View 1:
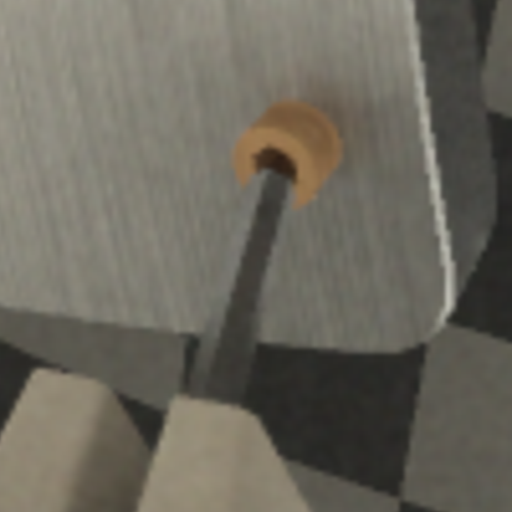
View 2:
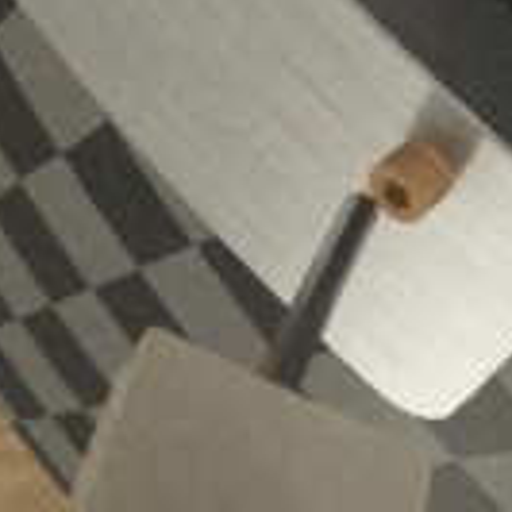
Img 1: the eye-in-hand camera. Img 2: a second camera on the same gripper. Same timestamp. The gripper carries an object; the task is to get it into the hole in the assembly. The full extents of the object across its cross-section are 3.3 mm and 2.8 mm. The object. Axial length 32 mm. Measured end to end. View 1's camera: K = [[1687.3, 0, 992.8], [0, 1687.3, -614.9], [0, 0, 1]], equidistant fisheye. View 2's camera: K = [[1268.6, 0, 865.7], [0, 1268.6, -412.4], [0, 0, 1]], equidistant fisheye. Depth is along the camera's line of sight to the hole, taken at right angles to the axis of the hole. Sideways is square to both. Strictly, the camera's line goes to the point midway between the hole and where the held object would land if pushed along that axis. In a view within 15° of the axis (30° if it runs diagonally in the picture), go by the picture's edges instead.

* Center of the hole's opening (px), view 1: [275, 169]
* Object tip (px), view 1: [273, 184]
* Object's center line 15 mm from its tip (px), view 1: [225, 355]
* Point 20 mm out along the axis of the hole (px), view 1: [156, 310]
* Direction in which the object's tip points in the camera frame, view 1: [-0.14, -0.29, 0.95]
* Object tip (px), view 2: [363, 202]
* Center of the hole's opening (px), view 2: [394, 195]
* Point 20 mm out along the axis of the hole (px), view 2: [249, 318]
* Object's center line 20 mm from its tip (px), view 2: [282, 370]
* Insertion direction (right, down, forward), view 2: [0.31, -0.15, 0.94]
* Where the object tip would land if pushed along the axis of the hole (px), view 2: [392, 178]
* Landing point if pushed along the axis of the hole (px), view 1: [295, 157]
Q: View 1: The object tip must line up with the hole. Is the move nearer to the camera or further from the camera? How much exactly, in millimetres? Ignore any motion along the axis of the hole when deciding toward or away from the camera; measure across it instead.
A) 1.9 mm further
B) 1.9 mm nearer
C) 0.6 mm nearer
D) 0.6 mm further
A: A
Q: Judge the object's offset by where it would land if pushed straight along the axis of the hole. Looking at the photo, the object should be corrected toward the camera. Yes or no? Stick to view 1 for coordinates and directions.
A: No
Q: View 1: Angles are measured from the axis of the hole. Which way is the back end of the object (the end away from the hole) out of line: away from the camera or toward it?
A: Away from the camera
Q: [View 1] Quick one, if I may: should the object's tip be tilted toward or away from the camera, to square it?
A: Away
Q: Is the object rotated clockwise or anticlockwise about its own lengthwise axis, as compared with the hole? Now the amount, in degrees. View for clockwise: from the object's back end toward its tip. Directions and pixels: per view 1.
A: Hard to tell from this view: somewhere between 28.0° clockwise and 0.0°. I'd look again from closer, or from another side.
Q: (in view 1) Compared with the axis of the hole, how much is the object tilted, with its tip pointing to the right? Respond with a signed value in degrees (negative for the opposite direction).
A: -15.8
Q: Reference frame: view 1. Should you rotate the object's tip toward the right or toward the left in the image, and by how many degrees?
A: Toward the right, 15.8°
